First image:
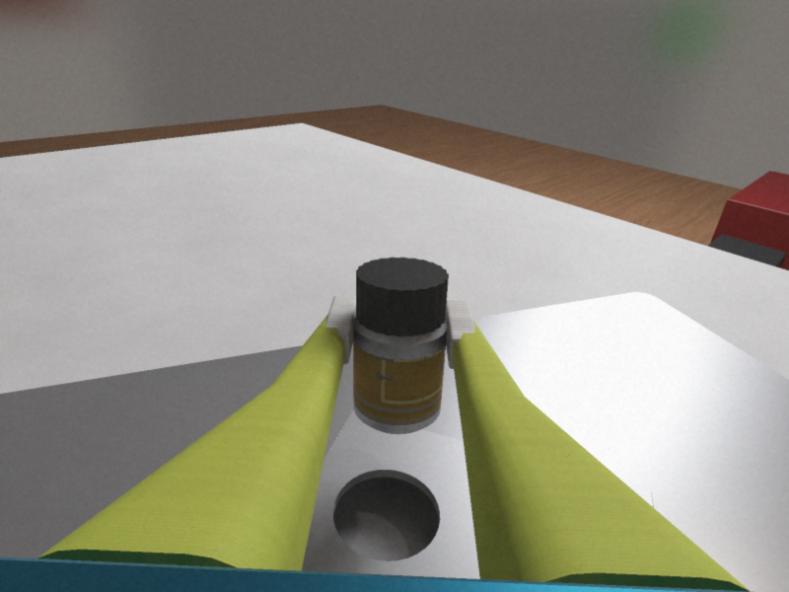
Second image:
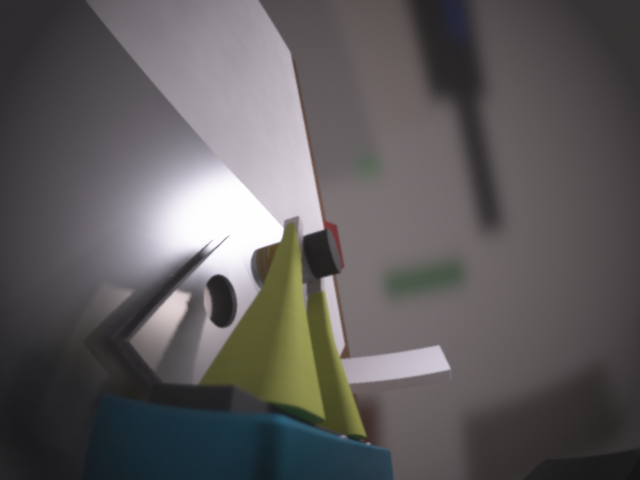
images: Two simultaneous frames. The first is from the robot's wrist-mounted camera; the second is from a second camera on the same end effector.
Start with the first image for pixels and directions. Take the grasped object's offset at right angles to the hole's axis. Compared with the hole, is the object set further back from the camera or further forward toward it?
Further back
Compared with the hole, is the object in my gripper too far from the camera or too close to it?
It's too far from the camera.
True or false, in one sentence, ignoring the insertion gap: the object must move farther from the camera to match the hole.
False, it must not move farther from the camera.
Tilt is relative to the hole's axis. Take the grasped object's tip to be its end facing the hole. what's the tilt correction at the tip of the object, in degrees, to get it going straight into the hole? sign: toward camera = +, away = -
-5°
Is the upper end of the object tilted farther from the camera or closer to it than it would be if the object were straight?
farther
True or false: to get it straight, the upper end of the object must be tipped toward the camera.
True
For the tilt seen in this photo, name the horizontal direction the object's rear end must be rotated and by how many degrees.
Right, 2°
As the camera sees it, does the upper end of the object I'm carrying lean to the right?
No
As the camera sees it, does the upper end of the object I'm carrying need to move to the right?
Yes
